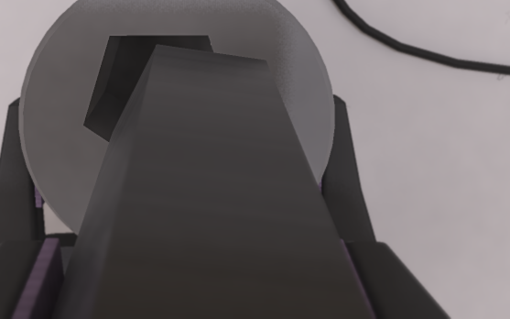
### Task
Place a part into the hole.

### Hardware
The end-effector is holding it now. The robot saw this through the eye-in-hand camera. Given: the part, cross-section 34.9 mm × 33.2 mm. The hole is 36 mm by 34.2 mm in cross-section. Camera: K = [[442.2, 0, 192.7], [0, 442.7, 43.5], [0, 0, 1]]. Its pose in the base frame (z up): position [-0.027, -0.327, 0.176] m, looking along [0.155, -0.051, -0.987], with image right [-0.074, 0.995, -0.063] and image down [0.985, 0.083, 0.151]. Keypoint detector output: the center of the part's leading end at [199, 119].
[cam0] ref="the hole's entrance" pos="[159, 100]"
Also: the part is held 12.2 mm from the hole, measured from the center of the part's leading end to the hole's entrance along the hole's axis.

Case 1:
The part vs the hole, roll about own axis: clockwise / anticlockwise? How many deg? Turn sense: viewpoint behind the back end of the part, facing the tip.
9° clockwise
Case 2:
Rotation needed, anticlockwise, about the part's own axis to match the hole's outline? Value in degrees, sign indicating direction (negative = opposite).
9
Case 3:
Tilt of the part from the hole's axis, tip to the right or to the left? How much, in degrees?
1° right
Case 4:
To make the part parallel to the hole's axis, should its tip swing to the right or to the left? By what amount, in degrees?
1° left
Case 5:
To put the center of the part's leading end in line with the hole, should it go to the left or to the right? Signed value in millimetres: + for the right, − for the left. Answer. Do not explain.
-8.8
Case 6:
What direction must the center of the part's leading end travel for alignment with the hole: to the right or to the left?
Left
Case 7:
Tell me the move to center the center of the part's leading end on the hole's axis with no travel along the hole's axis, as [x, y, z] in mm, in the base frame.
[0.4, -8.8, 0.8]
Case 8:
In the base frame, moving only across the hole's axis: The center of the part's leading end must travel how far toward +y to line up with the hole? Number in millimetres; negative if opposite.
-8.8
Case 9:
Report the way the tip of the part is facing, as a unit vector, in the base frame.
[-0.18, -0.07, -0.98]
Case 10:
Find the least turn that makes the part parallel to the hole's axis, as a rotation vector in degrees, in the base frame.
[-1, -10, 1]
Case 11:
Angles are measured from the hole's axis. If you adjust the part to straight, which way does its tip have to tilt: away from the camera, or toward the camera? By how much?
Away from the camera, 10 degrees
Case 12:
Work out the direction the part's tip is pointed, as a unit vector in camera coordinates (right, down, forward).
[0.00, -0.33, 0.94]
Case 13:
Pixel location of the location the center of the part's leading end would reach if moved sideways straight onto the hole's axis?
[156, 118]
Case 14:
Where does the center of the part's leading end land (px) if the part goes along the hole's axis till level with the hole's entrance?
[197, 101]
